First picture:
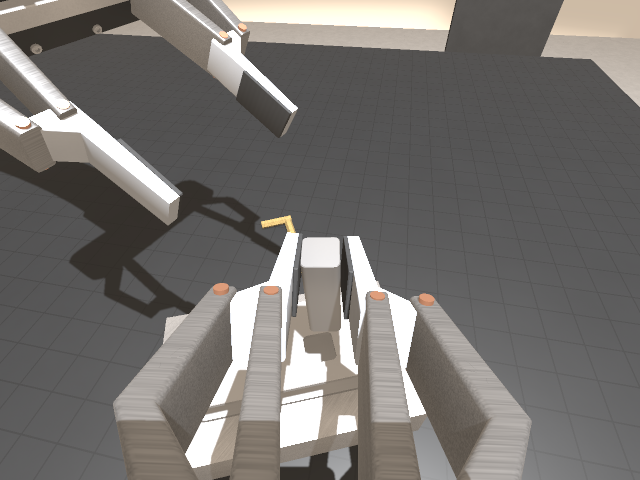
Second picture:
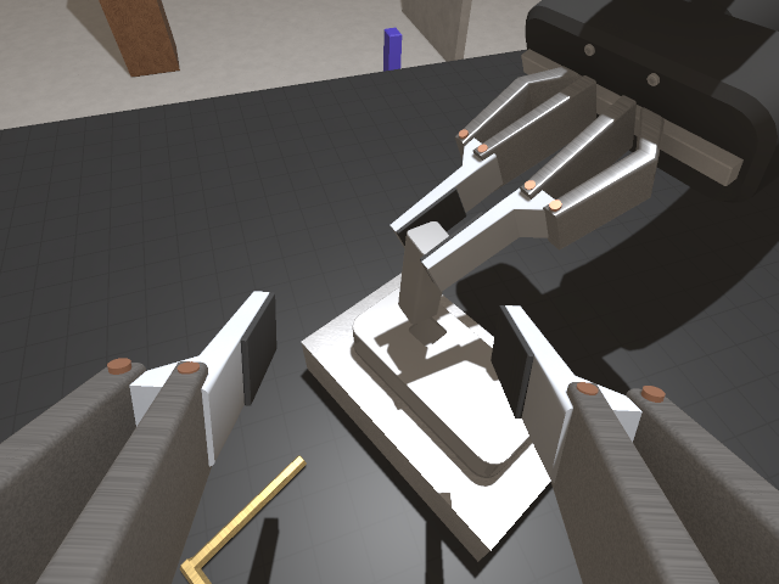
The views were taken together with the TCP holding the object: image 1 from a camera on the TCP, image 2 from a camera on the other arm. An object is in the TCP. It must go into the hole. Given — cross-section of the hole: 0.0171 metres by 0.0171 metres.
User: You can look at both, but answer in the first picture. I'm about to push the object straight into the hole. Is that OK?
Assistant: Not yet. Roll the object 13° counterclockwise, as seen from its rear end. Shift the object 3.6 mm left and 6.4 mm closer to the camera. Then push it straight in.
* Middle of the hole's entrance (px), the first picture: (319, 347)
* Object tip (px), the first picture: (325, 317)
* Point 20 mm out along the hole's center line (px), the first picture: (318, 330)
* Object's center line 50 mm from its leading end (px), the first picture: (320, 259)
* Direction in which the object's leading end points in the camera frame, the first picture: [0.05, 0.70, 0.72]
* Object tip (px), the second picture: (417, 308)
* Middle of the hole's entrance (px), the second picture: (427, 330)
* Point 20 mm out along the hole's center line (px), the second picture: (430, 310)
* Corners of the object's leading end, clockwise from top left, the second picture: (396, 302), (422, 291), (439, 313), (412, 326)
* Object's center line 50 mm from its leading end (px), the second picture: (428, 245)
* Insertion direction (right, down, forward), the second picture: [-0.02, 0.62, 0.79]
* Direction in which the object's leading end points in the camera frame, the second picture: [-0.05, 0.60, 0.80]
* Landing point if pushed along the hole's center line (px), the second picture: (414, 330)
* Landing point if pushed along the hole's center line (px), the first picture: (325, 336)
